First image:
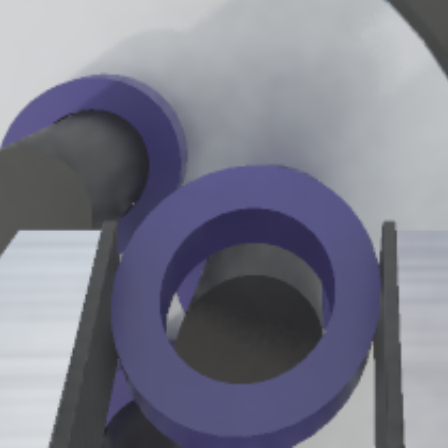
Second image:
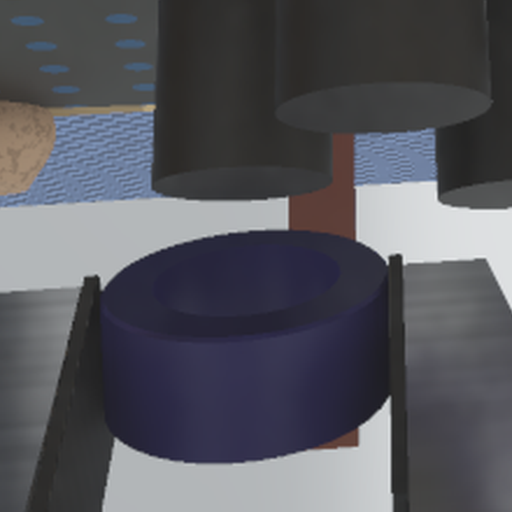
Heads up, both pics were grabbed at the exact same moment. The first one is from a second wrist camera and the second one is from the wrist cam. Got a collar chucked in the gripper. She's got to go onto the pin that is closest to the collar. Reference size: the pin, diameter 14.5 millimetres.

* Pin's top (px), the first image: (249,351)
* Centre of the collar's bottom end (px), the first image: (249,323)
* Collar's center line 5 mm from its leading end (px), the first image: (248,307)
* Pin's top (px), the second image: (243,184)
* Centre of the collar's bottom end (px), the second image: (247,278)
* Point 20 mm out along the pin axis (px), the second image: (238,454)
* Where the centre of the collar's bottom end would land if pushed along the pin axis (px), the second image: (248,194)
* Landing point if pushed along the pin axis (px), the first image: (252,307)
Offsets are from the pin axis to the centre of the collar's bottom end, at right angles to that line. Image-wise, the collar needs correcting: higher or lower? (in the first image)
Lower
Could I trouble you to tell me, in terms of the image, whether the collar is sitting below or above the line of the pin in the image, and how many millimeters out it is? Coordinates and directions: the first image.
Above, 4 mm
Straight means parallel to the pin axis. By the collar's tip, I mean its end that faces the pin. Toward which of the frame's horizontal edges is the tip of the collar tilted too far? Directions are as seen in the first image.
Toward the bottom edge
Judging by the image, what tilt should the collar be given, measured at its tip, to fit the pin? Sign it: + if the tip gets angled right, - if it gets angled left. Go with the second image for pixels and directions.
3°
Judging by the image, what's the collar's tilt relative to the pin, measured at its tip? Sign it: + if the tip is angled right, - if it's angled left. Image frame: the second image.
-3°
